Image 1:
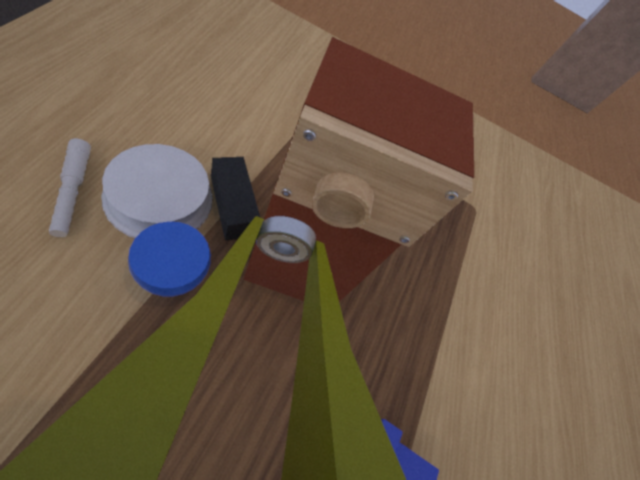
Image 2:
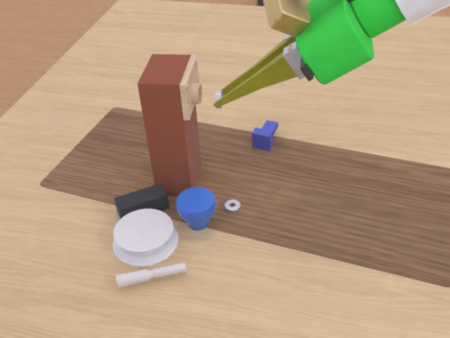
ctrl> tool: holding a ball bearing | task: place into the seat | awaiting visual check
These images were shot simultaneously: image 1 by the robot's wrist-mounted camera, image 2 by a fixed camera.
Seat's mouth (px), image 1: (340, 210)
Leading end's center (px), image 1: (288, 233)
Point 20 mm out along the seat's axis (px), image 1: (330, 249)
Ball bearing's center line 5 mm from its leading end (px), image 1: (285, 244)
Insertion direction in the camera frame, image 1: [0.22, -0.80, 0.56]
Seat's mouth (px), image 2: (200, 93)
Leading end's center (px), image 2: (216, 99)
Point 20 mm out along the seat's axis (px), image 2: (216, 94)
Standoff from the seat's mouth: 22.6 mm
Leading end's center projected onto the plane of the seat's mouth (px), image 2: (197, 98)
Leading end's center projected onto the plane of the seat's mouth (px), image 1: (303, 188)
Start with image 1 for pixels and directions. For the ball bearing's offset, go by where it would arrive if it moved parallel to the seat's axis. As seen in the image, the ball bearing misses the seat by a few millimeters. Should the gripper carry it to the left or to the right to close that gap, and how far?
To the right, 17.1 mm
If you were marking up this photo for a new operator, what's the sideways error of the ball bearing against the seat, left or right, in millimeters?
Left, 17.1 mm
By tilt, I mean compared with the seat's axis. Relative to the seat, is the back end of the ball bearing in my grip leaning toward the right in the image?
Yes
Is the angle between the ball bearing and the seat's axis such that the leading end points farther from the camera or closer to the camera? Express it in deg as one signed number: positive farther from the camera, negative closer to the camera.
0
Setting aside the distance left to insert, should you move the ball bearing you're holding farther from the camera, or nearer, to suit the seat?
Farther
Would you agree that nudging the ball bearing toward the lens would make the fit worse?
Yes
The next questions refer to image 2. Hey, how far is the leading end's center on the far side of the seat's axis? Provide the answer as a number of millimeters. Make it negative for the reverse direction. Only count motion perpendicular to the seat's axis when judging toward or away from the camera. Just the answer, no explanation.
-17.3
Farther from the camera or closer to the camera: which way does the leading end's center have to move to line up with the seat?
Farther
